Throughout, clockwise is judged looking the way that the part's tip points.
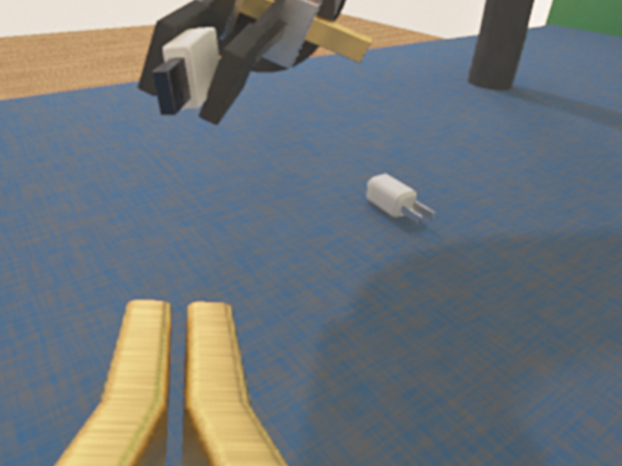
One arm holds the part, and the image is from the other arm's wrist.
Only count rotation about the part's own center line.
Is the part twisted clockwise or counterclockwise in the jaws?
Clockwise
